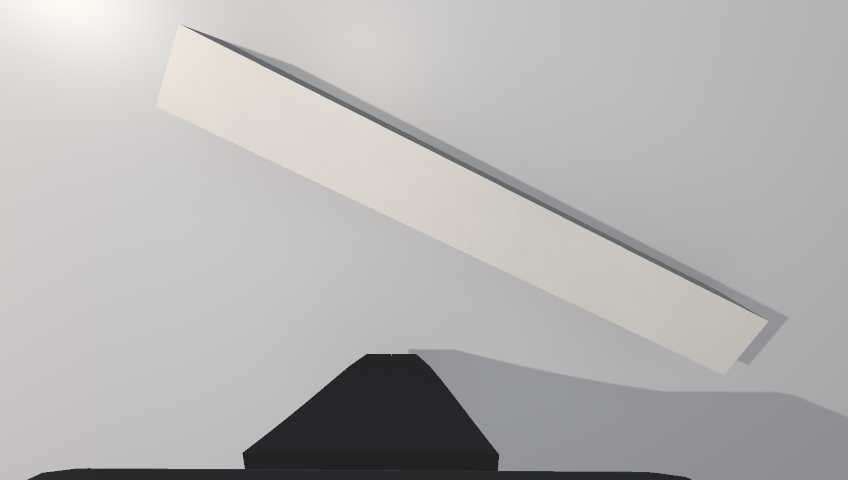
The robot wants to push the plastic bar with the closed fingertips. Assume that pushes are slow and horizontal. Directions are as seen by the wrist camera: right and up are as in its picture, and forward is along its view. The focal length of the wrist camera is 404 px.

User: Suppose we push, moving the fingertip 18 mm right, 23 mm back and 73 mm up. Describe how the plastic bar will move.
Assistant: It slides, and turns clockwise by about 20° (seen from above).

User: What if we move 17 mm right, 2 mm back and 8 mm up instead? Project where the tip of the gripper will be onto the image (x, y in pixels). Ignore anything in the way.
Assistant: (443, 351)
